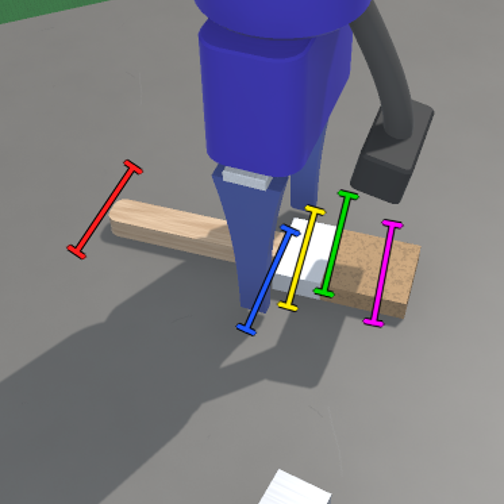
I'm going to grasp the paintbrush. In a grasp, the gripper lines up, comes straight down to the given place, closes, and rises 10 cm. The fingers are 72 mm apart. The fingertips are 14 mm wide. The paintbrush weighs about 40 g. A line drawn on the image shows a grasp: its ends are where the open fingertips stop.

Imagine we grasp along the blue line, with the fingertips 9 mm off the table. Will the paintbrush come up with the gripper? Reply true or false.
false
